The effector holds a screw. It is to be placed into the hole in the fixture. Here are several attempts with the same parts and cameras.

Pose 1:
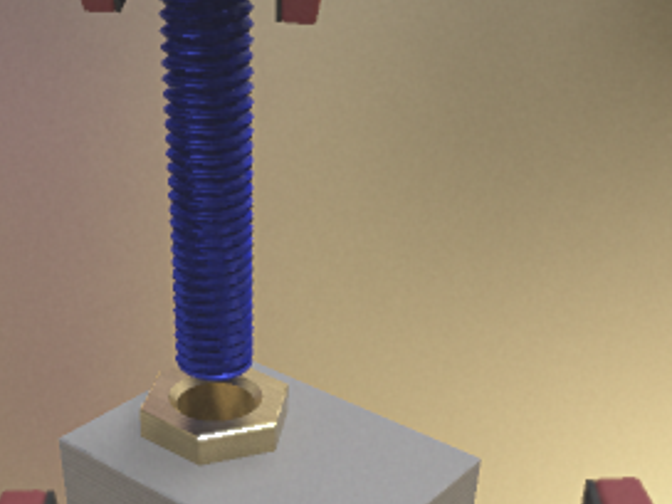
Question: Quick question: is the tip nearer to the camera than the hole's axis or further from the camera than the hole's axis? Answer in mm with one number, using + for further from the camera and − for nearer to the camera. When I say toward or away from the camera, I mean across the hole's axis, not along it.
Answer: 0.0
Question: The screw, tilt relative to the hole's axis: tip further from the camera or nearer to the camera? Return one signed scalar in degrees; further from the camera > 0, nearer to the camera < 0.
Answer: 0
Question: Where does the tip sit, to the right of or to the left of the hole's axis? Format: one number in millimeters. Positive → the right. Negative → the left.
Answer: 0.0
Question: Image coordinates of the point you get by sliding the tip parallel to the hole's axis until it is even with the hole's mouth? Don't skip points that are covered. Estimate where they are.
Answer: (215, 396)

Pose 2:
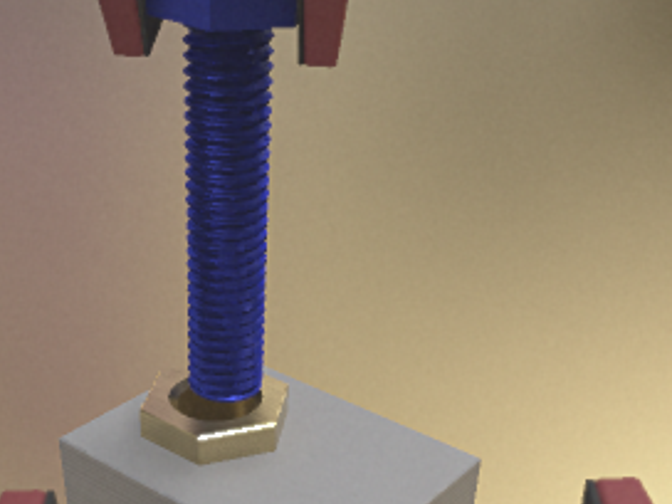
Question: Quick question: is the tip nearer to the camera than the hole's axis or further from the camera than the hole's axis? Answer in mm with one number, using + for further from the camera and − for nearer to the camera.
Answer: 5.2
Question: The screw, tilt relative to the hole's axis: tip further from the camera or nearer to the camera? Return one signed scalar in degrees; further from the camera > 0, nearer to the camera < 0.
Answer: 0
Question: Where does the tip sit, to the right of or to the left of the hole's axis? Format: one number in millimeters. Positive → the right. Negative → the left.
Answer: 2.7
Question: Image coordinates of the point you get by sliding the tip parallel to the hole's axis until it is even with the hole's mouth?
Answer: (225, 385)

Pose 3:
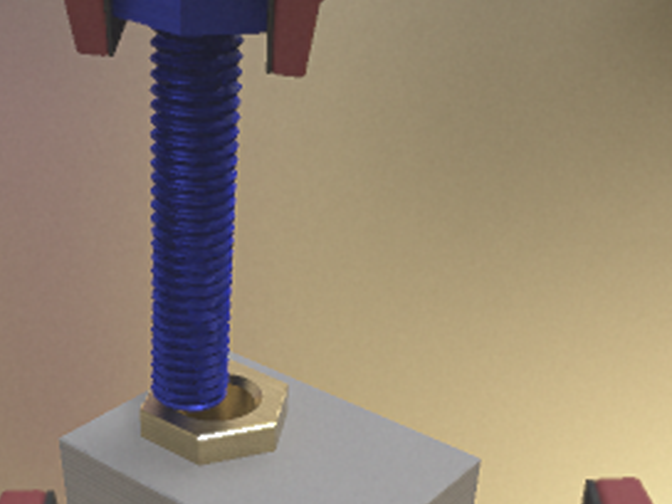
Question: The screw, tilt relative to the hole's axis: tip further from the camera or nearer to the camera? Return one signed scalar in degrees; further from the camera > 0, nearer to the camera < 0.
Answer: 0
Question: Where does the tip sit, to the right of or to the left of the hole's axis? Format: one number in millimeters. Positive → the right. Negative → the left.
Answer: -6.8
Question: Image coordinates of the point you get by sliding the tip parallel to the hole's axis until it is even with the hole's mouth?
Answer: (189, 395)

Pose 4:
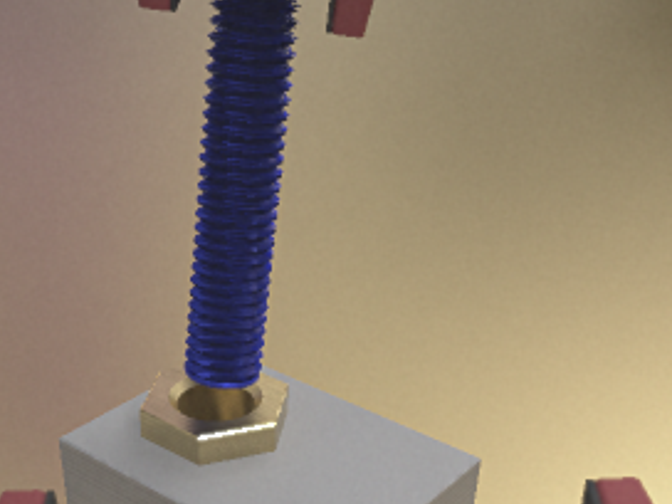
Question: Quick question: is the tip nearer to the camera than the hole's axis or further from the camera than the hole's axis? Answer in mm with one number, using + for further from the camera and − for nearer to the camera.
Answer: -1.1
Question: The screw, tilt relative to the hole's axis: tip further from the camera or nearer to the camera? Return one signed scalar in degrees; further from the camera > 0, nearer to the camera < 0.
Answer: -7
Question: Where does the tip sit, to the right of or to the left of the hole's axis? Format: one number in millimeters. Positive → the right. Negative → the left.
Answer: 1.8
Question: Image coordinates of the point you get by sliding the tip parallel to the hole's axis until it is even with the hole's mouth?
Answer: (222, 398)

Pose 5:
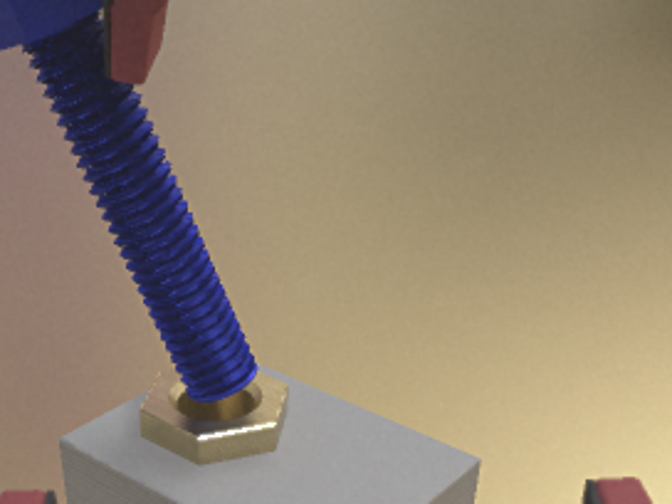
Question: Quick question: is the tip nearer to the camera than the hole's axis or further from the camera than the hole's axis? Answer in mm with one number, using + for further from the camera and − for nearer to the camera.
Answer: -1.3
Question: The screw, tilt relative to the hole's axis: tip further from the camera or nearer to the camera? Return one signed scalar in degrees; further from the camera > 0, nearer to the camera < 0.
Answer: -4
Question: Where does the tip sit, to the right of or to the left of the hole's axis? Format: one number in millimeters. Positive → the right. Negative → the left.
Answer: 2.2
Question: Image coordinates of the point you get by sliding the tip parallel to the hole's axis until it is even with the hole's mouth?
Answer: (224, 398)
